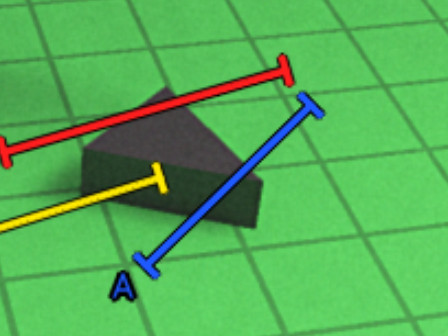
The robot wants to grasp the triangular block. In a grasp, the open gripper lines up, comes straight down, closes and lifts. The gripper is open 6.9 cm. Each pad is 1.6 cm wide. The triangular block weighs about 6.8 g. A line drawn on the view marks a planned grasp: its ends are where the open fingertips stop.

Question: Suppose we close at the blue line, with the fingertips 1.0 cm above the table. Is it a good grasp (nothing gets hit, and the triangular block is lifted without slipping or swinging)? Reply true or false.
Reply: true
